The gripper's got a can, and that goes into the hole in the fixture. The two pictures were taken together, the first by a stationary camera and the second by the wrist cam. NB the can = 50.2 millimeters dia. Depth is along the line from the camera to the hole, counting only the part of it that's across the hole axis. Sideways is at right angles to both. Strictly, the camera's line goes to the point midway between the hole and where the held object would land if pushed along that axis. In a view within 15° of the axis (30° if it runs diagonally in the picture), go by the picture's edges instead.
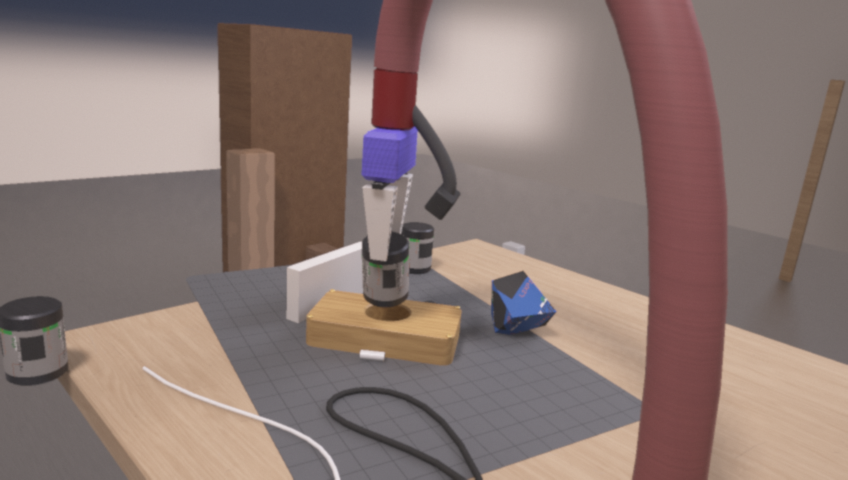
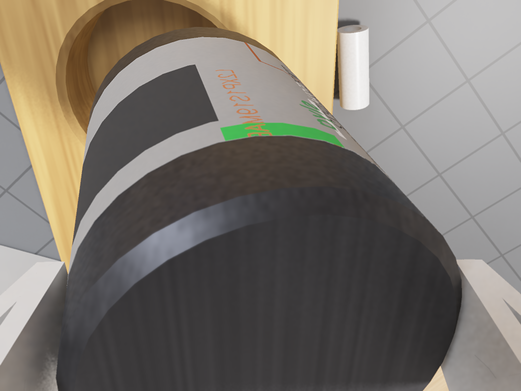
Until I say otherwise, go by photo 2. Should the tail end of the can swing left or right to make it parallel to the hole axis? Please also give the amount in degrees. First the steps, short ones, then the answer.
Leading end at [201, 134]
50 mm back along its center line: [246, 273]
If it were straight, that would be at [168, 277]
The difference has a component of 71.6 px right
At about 6.61 px/mm, that's 71.6 / 6.61 = 10.8 mm
Its tail end leans asin(10.8 / 50) = 12° that way, so its leading end points left
=> 12 degrees left
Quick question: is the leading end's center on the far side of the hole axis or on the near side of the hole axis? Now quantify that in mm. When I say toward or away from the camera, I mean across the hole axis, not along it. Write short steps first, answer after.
Photo 2: leading end at [201, 134], hole at [156, 97]
Photo 1: leading end at [385, 295], hole at [387, 311]
Let g be the gap along the axis, d the offset away from photo 2's camera, and s the offset to the right in photo 2
s ≈ 13.6 mm
In photo 2 it looks 2.9 mm out along the axis: 0.4 g + 0.91 d - 0.11 s = 2.9
In photo 1 it looks 17.3 mm out along the axis: 0.92 g + 0.23 d - 0.33 s = 17.3
Solving: g = 25.2 mm, d = -6.3 mm
=> 6.3 mm to the near side
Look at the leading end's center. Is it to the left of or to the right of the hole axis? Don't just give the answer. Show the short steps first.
Leading end at [201, 134], hole at [156, 97]
Gap along the axis ≈ 25.2 mm
Pushed straight in, it lands at [210, 96]
Its miss has a component of 50.0 px right
Scale that way ≈ 3.67 px/mm
Offset = 50.0 / 3.67 = 13.6 mm
=> Right
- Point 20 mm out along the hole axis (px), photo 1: [388, 294]
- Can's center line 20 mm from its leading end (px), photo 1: [385, 280]
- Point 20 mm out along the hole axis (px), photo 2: [142, 126]
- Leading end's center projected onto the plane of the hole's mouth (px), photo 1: [384, 316]
